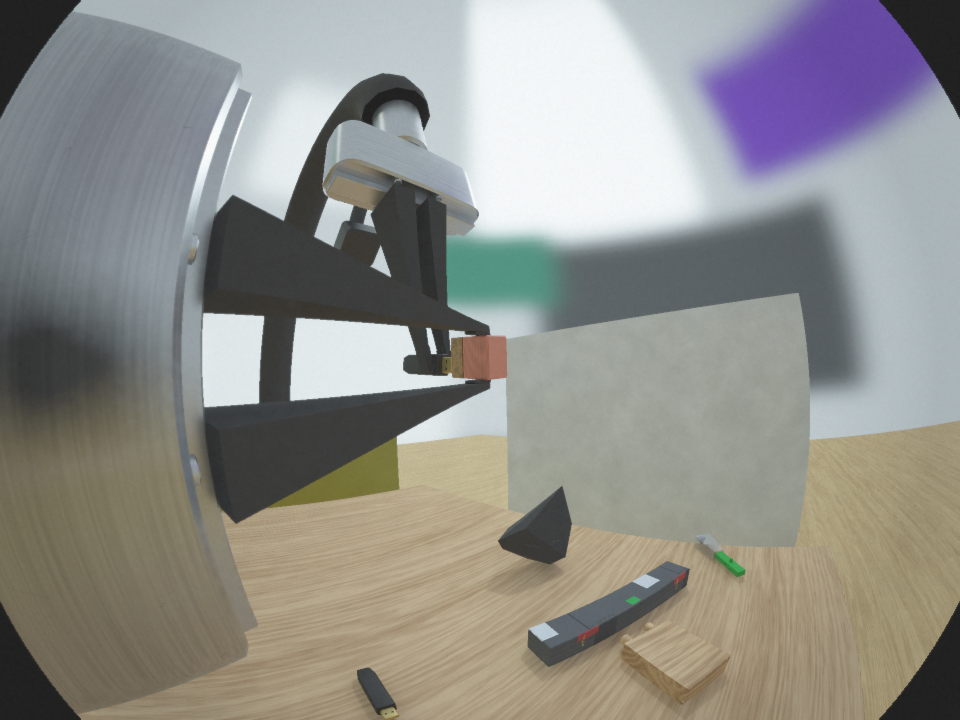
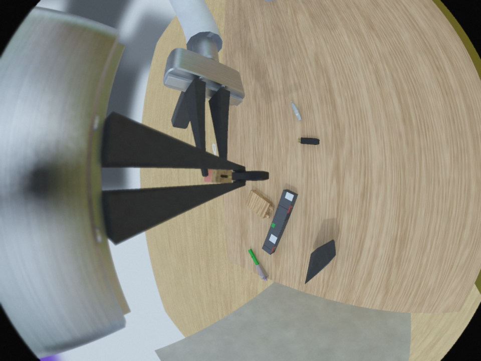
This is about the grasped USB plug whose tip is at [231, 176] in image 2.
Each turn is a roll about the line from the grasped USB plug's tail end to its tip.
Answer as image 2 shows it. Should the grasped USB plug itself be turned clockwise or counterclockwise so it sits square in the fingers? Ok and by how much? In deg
Counterclockwise, 1 deg
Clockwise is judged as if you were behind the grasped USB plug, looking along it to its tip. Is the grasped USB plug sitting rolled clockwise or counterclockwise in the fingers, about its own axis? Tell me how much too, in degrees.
Clockwise, 1 deg
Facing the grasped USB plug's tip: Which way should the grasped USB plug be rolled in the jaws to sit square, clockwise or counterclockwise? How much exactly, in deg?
Clockwise, 1 deg
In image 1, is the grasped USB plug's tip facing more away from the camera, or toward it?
Toward
